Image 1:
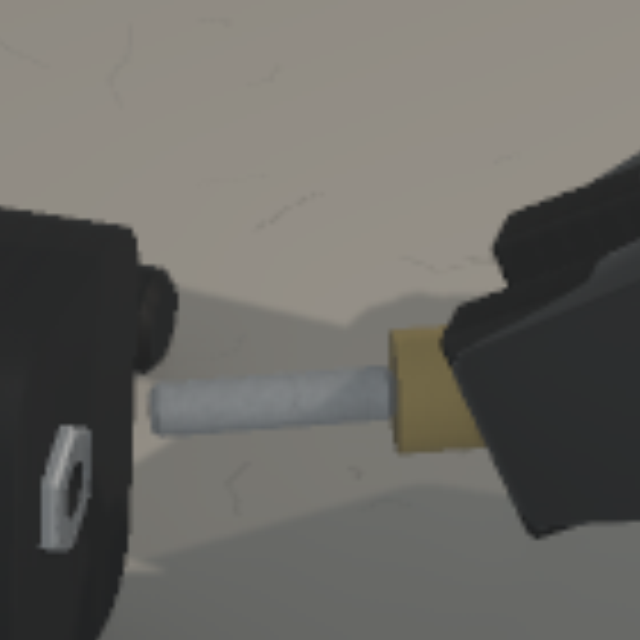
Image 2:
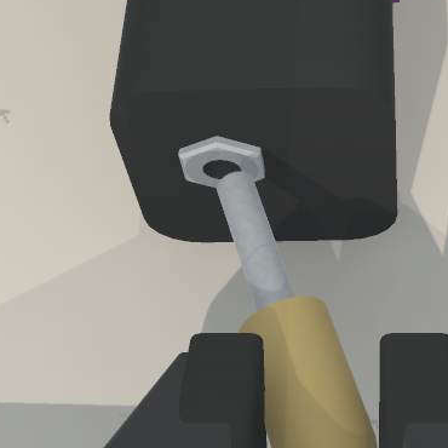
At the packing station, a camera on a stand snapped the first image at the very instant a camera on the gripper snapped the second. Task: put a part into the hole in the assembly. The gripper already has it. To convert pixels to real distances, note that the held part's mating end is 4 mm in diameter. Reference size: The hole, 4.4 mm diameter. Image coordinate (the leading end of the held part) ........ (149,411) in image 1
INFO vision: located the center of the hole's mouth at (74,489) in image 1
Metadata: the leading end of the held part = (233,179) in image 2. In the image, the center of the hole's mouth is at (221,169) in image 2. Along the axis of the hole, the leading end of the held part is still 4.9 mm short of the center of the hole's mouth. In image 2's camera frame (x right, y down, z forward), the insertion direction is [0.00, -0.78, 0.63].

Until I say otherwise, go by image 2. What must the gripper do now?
Swing the part's rear end 19° left and 8° away from the camera, pivoting on its tip. Shift the part 1.3 mm left and 6.5 mm away from the camera. Then push it straight in.
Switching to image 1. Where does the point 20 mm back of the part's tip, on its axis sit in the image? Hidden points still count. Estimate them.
(421,390)
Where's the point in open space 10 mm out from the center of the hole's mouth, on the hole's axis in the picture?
(203,512)
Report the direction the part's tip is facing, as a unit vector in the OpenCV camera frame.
[-1.00, 0.07, 0.02]
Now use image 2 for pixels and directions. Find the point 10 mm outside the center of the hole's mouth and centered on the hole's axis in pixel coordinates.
(215,250)
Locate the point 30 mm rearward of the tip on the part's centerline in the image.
(322,438)
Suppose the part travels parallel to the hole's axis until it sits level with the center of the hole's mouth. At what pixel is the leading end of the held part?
(236,140)
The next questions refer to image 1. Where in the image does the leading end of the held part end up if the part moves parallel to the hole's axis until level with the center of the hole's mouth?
(85,400)
